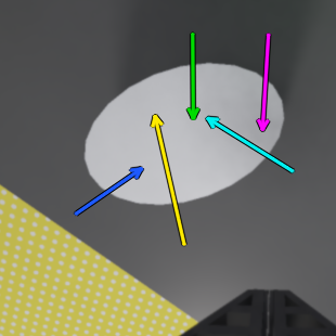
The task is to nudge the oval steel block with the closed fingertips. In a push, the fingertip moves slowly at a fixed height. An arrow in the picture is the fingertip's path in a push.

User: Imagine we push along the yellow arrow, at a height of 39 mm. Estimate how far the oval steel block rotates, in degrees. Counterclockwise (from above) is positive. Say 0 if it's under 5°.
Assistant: -30
